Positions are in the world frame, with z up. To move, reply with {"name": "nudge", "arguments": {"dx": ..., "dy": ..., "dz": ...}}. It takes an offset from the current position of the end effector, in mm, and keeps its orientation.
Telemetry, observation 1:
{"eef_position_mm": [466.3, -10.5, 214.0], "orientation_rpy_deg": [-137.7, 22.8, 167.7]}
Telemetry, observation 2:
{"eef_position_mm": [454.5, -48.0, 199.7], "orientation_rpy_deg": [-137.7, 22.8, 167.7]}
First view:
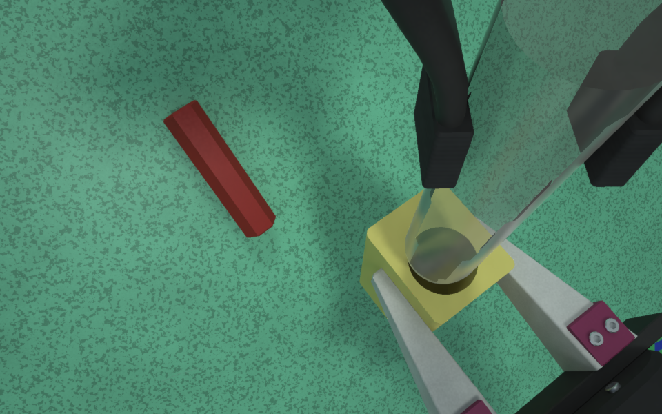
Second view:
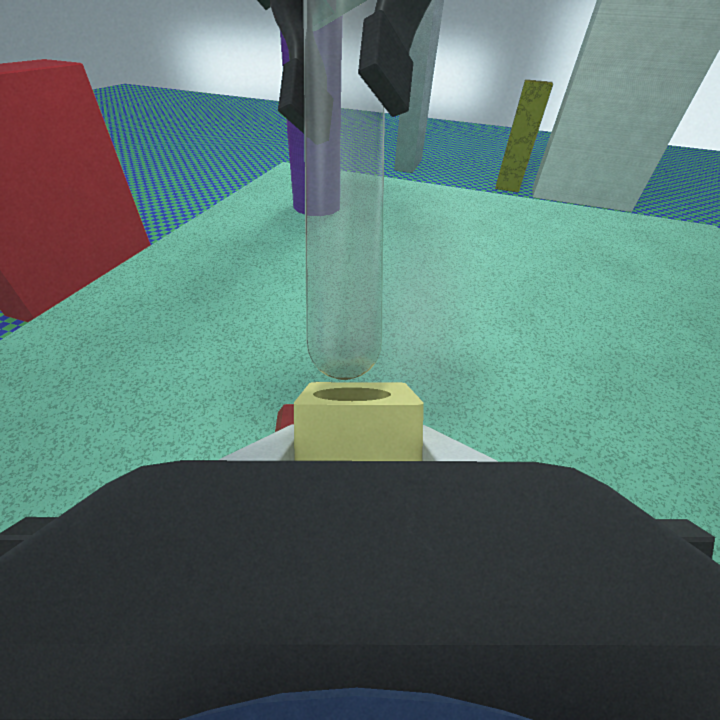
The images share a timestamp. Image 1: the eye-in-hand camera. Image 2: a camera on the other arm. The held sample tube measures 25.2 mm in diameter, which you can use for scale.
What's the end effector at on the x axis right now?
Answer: 454.5 mm
